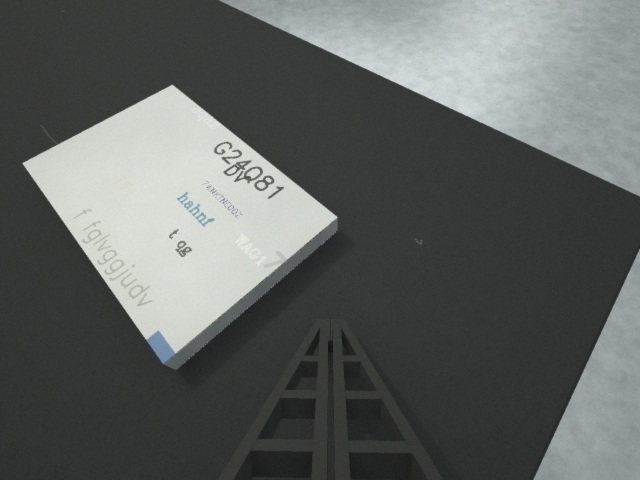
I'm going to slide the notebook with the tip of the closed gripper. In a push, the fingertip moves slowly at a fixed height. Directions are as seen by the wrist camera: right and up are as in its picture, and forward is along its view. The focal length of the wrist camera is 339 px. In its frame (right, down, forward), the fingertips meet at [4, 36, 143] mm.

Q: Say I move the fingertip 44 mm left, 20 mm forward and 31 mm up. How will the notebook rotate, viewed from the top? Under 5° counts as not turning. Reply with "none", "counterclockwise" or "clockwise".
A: none
